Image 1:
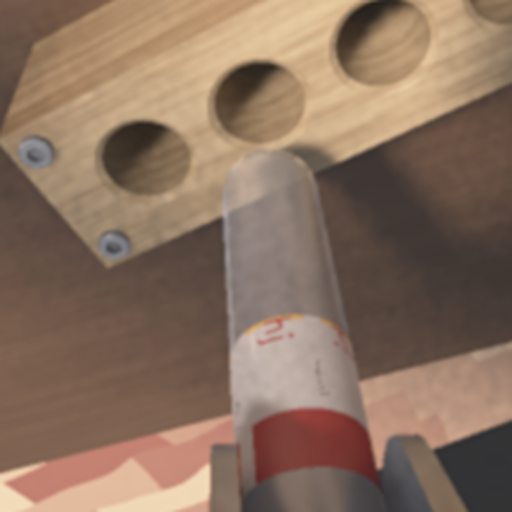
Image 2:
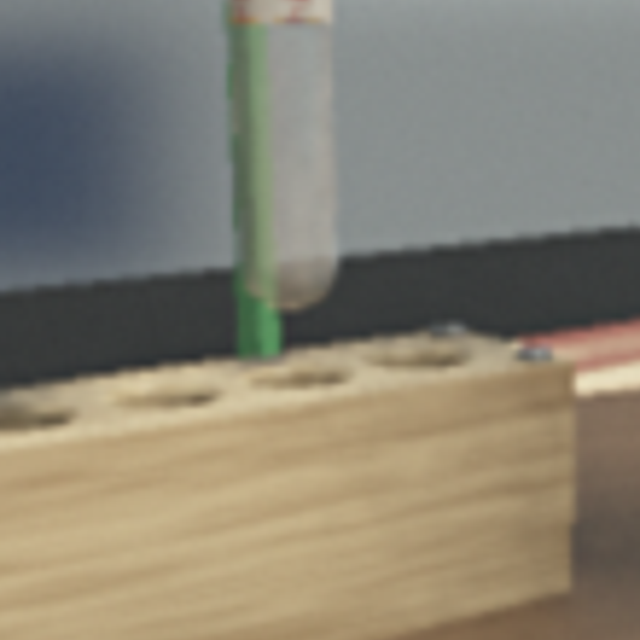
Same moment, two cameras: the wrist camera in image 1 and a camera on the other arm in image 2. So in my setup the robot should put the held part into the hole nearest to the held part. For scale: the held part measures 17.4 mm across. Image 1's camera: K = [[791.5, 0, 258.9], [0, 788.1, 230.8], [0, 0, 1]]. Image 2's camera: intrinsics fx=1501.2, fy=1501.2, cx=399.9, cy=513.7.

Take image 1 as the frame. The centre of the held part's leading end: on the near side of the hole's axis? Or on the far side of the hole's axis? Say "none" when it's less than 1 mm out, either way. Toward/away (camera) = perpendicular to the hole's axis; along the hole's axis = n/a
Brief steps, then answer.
Image 1: tip at (267, 170), hole at (260, 107)
Image 2: tip at (289, 307), hole at (296, 376)
Let g be the gap along the axis, d the offset away from image 1's camera, and s the offset to the right in image 1
s ≈ -0.4 mm
In image 1 it looks 12.1 mm out along the axis: 0.48 g + 0.87 d = 12.1
In image 2 it looks 12.5 mm out along the axis: 0.98 g + 0.2 d - 0.03 s = 12.5
Solving: g = 11.2 mm, d = 7.8 mm
=> far side
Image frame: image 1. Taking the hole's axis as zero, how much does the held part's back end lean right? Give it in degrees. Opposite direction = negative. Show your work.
Tip at (267, 170)
50 mm back along its center line: (292, 364)
If it were straight, that would be at (292, 364)
The difference has a component of 0.0 px right
At about 7.07 px/mm, that's 0.0 / 7.07 = 0.0 mm
Its back end leans asin(0.0 / 50) = 0° that way
=> 0
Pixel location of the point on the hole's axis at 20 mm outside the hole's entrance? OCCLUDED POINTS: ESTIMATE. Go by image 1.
(267, 162)
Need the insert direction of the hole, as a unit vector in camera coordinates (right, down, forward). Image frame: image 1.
[-0.06, -0.61, 0.79]
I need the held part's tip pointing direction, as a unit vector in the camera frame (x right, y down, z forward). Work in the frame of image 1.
[-0.06, -0.61, 0.79]
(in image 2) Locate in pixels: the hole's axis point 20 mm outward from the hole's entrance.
(293, 263)
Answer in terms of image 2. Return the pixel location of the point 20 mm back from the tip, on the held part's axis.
(286, 194)
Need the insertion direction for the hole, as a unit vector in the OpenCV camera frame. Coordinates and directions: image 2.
[0.01, 0.96, 0.30]
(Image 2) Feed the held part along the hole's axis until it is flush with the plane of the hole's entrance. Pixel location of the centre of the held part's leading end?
(291, 367)
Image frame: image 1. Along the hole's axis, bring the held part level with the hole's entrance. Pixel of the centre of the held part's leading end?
(263, 140)
